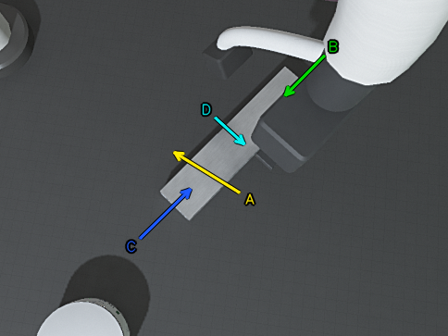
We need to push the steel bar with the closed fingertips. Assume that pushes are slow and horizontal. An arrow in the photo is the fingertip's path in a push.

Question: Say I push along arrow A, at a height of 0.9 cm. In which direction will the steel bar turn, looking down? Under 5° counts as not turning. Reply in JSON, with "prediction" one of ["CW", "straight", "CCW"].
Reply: {"prediction": "CW"}
